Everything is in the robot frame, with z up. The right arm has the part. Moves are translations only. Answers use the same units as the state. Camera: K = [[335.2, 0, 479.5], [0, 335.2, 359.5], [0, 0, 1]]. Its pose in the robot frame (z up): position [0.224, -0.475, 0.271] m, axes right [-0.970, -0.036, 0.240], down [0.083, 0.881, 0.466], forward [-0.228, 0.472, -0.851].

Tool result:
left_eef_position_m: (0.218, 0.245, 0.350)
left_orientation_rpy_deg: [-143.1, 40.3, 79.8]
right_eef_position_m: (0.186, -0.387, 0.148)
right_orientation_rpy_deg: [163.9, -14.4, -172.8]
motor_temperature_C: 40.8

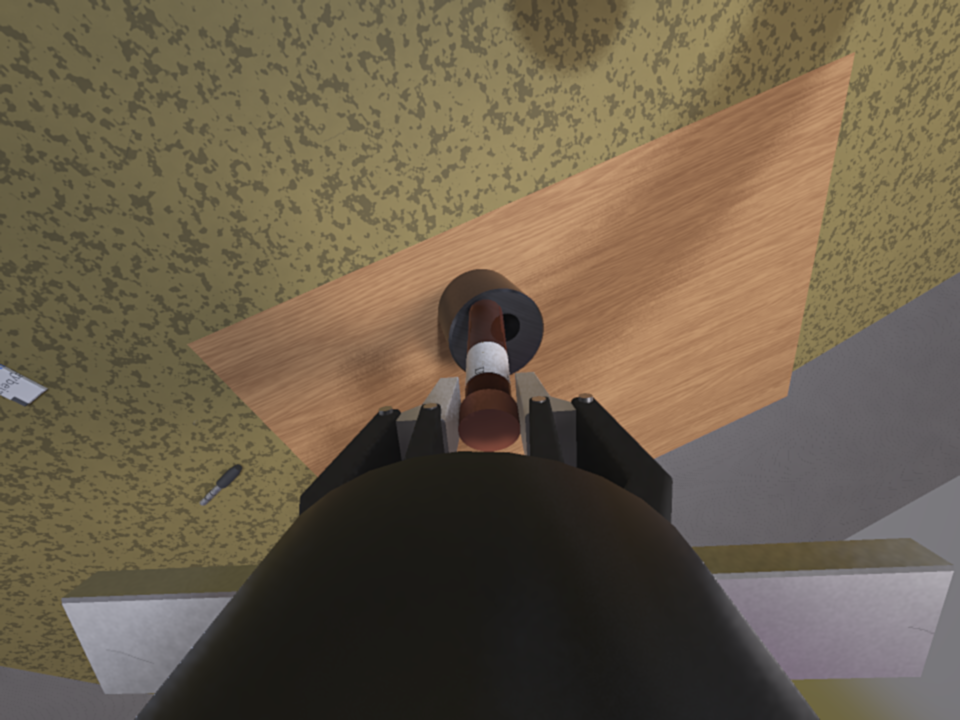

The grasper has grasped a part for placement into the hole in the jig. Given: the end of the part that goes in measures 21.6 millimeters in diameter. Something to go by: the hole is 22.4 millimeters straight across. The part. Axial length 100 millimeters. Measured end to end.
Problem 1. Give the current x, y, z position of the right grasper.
(0.186, -0.387, 0.148)
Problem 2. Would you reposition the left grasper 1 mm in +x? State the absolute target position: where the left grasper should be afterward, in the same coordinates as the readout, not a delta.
(0.219, 0.245, 0.350)
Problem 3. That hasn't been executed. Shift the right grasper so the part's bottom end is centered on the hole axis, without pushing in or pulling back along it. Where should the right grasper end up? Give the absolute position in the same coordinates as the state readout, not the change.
(0.167, -0.370, 0.148)
